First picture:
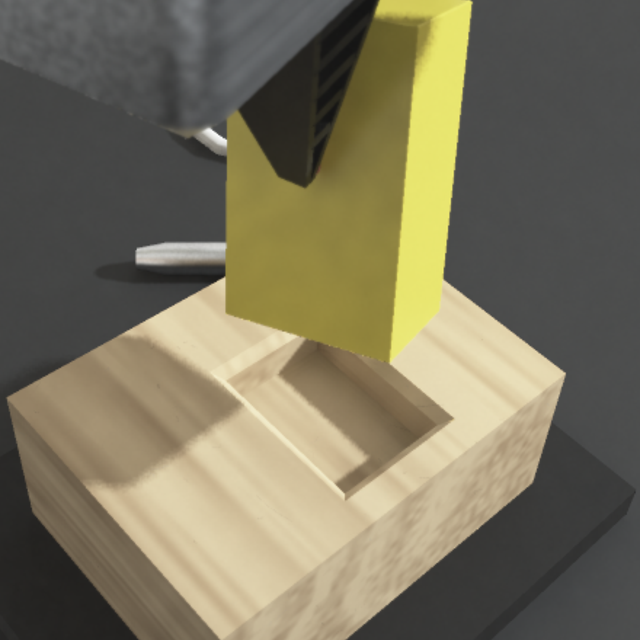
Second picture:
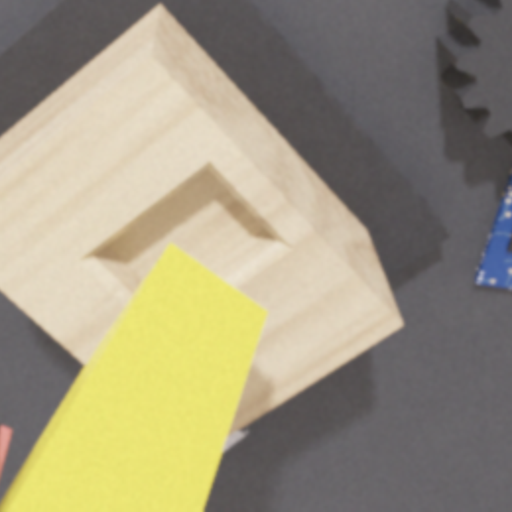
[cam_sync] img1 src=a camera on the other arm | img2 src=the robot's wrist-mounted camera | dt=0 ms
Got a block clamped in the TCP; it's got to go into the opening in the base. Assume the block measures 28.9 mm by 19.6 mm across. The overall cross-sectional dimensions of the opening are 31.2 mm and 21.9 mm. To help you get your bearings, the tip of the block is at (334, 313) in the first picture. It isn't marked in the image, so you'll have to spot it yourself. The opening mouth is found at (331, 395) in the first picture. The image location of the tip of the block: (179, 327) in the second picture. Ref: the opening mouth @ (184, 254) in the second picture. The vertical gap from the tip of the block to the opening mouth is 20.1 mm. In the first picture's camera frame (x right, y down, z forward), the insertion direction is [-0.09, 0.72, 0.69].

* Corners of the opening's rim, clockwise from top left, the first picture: (225, 373), (319, 316), (438, 417), (345, 486)
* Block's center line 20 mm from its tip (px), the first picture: (340, 199)
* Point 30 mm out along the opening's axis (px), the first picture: (342, 272)
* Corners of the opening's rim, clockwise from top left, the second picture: (91, 262), (208, 173), (279, 247), (162, 329)
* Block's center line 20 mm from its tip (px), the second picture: (136, 415)
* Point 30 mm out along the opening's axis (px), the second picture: (181, 367)
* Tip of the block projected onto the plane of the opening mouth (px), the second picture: (181, 257)
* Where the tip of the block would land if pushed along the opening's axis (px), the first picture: (327, 392)
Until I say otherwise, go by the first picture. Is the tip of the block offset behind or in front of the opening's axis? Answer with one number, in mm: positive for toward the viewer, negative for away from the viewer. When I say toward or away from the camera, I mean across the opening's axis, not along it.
-1
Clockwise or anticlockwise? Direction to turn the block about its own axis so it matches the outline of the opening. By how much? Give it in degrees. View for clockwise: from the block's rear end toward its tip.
Clockwise, 20°
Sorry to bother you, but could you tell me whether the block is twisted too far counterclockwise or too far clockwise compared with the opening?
Counterclockwise
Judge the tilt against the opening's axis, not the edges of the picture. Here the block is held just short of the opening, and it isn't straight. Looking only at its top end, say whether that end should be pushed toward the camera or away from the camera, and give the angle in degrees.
Toward the camera, 18°
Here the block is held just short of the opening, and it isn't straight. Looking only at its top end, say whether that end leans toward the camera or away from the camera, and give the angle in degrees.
Away from the camera, 18°
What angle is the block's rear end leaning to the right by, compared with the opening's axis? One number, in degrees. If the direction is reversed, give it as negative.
-1
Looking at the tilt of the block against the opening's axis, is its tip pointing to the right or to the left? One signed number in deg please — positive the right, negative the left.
+1
